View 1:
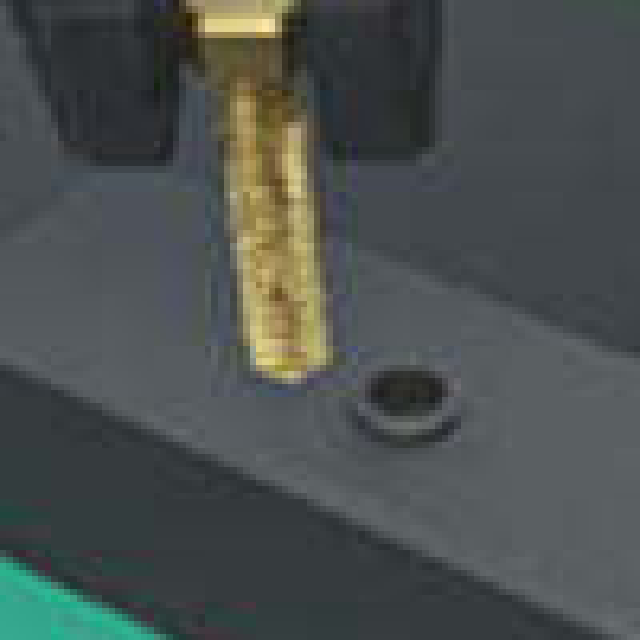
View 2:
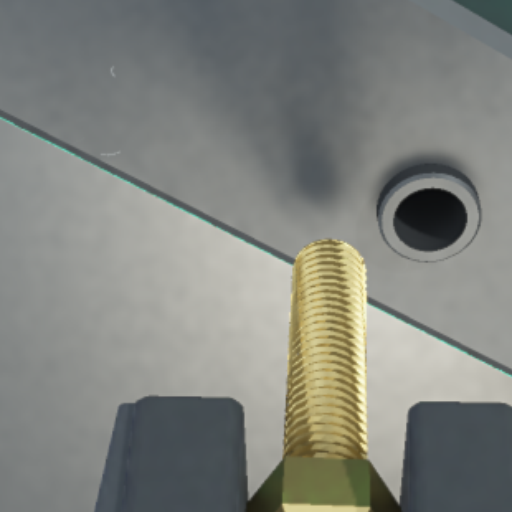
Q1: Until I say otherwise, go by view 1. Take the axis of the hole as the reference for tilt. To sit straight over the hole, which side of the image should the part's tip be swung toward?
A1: Left
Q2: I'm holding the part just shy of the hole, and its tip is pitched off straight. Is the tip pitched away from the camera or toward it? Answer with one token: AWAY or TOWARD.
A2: AWAY
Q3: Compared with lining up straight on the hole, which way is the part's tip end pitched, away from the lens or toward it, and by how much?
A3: Away from the lens, 1.6°
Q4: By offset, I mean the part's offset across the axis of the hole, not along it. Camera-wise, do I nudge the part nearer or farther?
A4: farther
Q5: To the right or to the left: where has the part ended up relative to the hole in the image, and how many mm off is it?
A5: To the left, 11.8 mm
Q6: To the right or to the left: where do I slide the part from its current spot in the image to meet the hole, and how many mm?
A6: To the right, 11.8 mm
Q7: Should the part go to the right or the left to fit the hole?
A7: It should go to the right.
